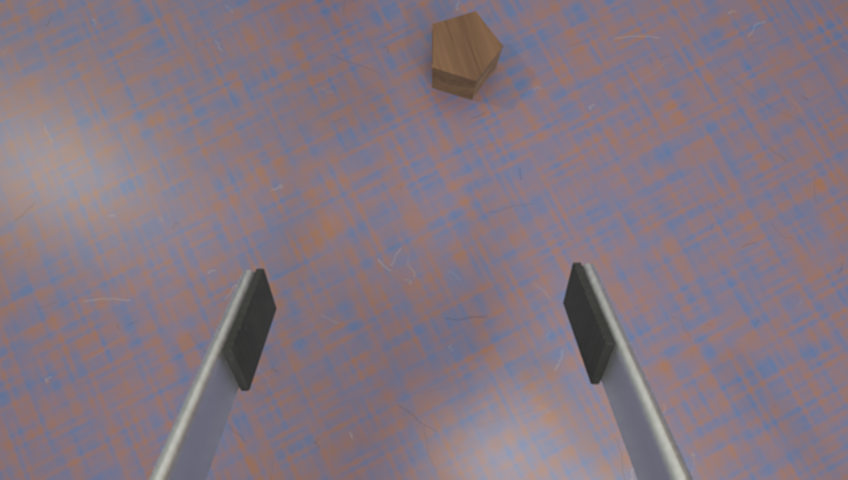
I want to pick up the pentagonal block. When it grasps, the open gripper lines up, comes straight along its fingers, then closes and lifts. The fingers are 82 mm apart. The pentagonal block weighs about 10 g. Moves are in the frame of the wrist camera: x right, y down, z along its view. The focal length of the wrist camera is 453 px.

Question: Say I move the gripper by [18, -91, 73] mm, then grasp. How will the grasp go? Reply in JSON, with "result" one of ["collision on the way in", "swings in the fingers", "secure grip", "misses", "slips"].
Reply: {"result": "misses"}

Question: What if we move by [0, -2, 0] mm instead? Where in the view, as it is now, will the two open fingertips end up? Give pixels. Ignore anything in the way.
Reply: [271, 281] and [567, 275]

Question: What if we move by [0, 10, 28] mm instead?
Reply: [298, 310] and [540, 305]

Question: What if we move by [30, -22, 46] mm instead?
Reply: [390, 217] and [607, 213]

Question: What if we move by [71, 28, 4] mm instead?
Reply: [523, 386] and [812, 381]
